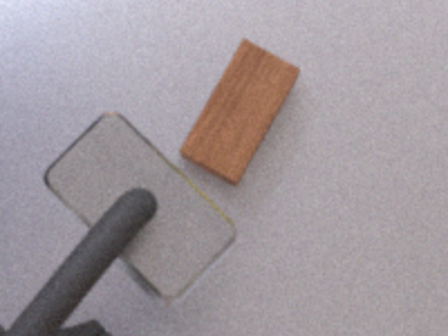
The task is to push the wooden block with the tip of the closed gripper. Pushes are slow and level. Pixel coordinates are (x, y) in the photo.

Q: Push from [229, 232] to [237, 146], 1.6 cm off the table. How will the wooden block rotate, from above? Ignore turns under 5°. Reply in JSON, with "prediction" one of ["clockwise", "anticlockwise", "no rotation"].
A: {"prediction": "no rotation"}
